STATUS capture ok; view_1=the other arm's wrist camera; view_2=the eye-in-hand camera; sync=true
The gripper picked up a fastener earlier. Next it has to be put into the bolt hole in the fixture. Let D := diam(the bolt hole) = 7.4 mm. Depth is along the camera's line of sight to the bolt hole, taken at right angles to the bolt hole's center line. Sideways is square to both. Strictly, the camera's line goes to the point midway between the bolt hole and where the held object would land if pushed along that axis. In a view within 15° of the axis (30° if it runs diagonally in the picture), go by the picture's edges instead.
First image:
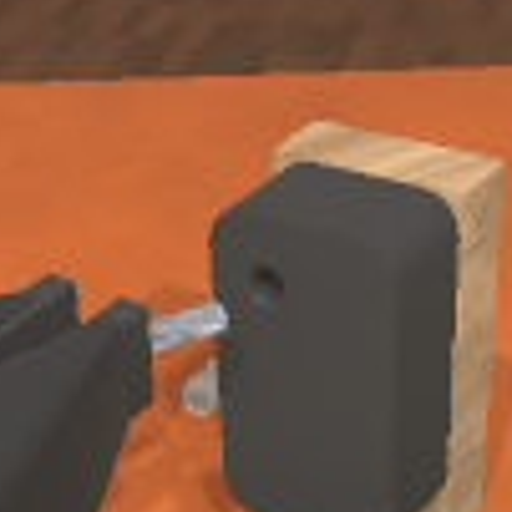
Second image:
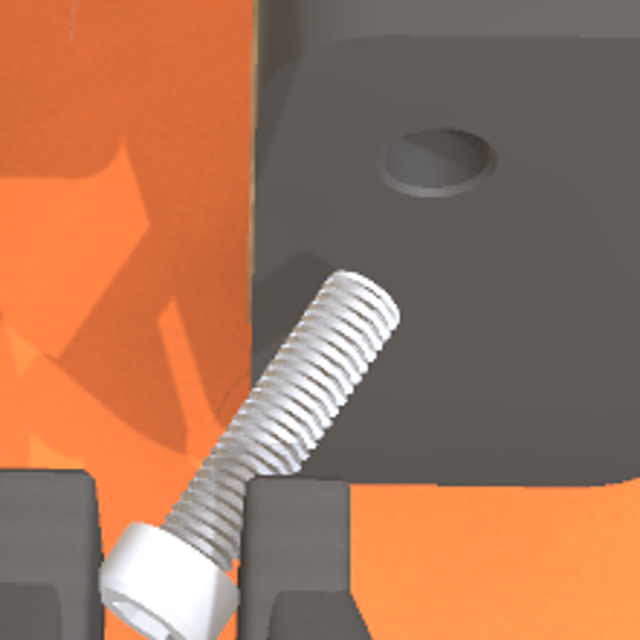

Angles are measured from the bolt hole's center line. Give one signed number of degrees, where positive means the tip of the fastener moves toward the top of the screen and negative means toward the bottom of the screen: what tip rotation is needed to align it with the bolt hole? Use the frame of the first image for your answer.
20
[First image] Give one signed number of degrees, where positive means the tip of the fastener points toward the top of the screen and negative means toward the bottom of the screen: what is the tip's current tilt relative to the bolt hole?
-20
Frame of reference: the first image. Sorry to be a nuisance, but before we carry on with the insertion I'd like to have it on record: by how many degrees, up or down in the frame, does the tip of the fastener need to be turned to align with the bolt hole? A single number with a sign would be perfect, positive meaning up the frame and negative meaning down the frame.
+20°
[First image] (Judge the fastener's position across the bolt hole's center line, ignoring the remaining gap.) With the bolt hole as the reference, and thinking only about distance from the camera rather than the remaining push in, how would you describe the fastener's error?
Further from the camera than the target
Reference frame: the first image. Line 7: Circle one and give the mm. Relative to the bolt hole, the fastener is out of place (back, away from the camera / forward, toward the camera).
Back, away from the camera, 5.5 mm
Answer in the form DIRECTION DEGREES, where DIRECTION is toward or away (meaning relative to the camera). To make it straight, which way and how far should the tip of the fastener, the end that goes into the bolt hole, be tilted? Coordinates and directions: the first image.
away 25
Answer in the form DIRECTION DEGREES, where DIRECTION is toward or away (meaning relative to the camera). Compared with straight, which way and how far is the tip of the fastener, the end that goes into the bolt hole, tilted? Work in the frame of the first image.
toward 25
